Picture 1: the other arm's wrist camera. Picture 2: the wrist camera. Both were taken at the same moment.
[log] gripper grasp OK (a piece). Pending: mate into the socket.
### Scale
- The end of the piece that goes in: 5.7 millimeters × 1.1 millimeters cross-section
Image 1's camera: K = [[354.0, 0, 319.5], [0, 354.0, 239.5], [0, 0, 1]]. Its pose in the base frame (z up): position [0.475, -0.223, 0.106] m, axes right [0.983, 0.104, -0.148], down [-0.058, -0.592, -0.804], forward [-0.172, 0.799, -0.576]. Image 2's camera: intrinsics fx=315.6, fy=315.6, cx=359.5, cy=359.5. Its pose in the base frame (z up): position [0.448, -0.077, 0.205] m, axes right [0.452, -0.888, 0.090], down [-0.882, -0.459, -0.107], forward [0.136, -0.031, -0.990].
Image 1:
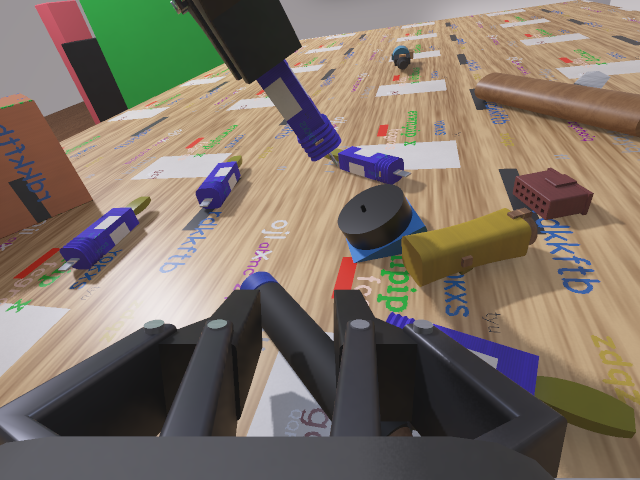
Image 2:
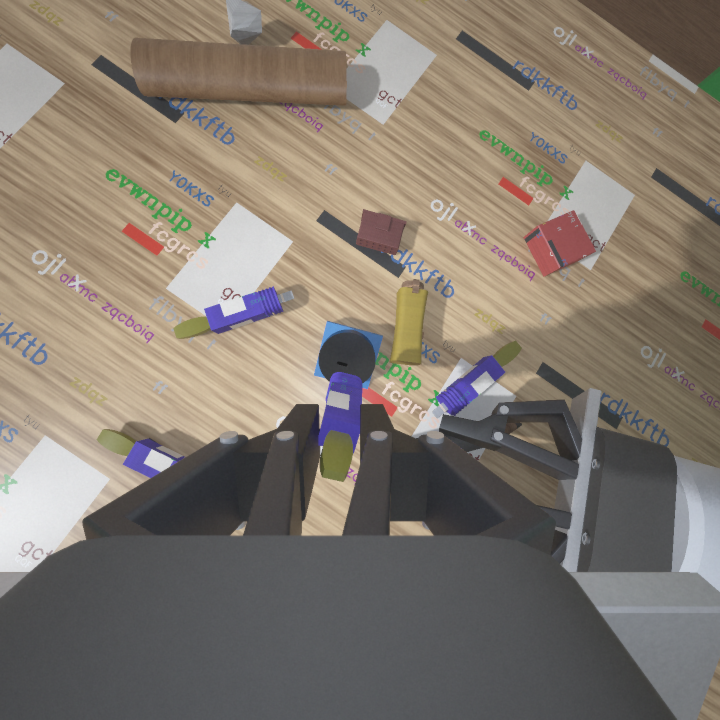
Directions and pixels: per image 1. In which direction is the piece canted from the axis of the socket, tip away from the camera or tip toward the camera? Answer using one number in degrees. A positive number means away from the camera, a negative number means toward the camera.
+1

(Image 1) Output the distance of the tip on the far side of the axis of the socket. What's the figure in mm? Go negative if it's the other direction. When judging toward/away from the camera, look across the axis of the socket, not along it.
-3.6

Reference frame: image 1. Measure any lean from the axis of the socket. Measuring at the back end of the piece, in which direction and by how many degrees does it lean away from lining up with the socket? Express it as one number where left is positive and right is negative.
+3°

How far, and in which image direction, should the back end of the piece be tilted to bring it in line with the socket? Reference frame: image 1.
3° to the right
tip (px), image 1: (336, 164)
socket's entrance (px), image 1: (363, 208)
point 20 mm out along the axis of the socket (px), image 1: (344, 176)
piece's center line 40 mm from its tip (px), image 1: (280, 82)
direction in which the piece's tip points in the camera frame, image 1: [0.55, 0.64, 0.54]
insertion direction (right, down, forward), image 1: [0.50, 0.68, 0.54]
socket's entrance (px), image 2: (342, 364)
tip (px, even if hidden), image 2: (345, 380)
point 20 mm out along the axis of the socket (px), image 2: (340, 374)
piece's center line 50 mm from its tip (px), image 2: (339, 431)
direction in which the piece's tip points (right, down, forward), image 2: [0.00, -0.31, 0.95]
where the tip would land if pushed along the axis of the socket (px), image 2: (348, 365)
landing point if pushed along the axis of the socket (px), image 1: (365, 212)

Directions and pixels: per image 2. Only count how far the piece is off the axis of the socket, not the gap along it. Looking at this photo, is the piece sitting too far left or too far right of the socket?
It's sitting too far right.
